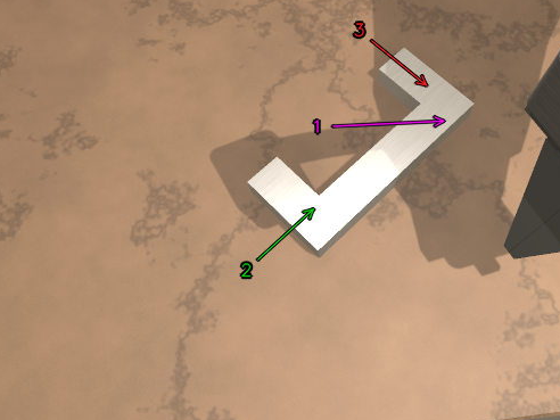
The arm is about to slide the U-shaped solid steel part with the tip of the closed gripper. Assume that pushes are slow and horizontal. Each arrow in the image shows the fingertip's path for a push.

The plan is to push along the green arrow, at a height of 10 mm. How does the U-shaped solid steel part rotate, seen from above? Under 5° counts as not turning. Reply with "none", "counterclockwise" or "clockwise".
none
